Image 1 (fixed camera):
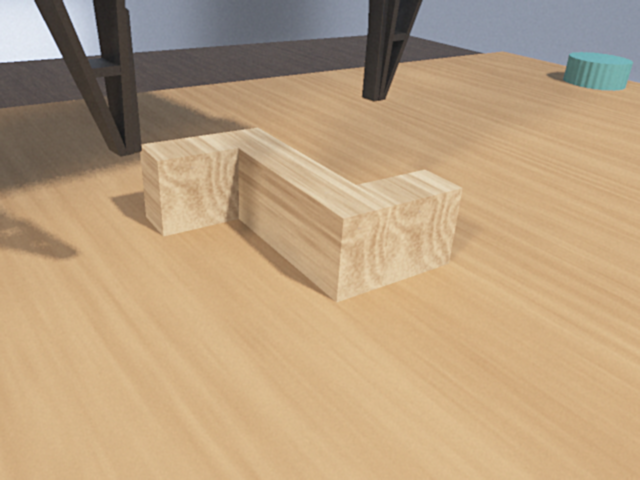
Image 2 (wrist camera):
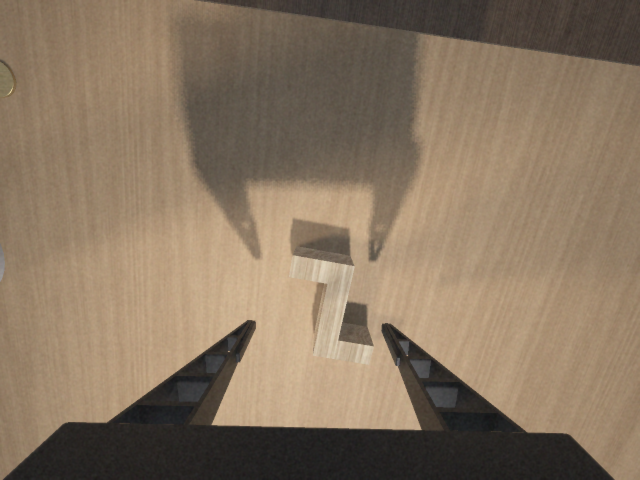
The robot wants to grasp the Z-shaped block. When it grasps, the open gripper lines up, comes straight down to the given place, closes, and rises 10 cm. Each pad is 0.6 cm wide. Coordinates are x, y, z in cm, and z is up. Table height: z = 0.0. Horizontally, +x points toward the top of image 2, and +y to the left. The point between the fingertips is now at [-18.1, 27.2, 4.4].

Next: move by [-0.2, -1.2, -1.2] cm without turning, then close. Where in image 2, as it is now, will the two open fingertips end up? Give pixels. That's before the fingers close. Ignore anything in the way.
[277, 317] and [394, 320]

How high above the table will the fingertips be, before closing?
3.2 cm

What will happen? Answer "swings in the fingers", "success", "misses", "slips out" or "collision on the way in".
misses
